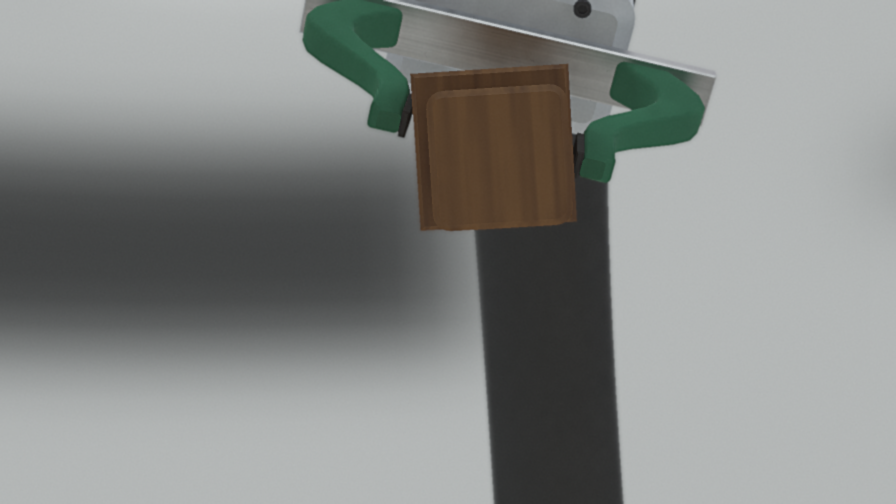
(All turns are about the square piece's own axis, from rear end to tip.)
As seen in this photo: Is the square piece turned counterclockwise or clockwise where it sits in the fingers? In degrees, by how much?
counterclockwise, 17 deg
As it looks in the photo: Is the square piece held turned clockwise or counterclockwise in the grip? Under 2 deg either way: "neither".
counterclockwise
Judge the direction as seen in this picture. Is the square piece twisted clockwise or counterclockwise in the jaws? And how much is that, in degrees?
counterclockwise, 17 deg
